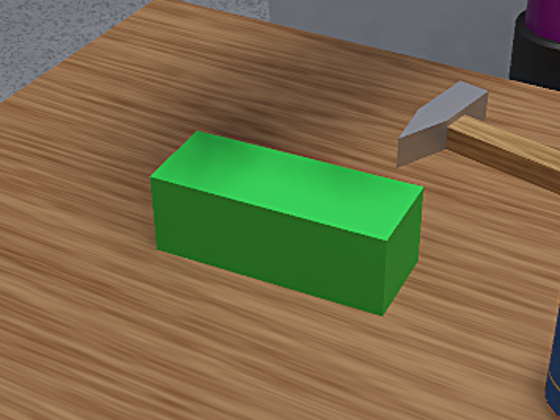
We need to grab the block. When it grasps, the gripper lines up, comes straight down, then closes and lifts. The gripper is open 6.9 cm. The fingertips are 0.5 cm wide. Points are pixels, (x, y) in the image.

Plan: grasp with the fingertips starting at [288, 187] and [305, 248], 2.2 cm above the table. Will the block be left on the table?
Yes.
